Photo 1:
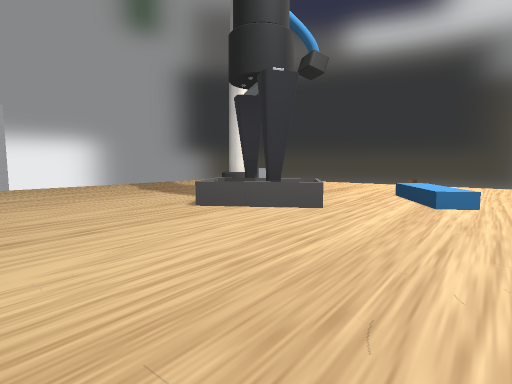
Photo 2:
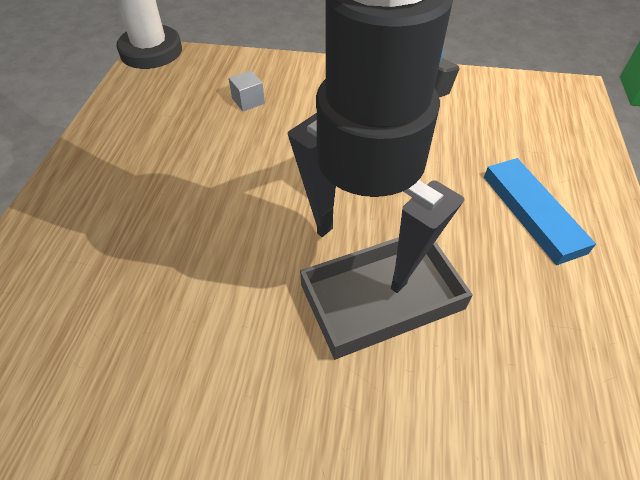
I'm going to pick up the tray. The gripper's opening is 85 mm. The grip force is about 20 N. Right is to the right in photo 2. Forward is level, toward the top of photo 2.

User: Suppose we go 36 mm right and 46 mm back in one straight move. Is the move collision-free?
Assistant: No.
